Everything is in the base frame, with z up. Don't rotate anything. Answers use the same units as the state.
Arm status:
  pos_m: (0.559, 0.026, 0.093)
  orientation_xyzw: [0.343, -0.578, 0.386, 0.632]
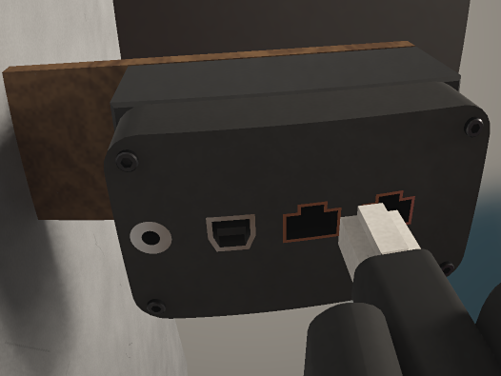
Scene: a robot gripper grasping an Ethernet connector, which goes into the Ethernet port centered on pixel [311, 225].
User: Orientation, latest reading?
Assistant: [0.343, -0.578, 0.386, 0.632]
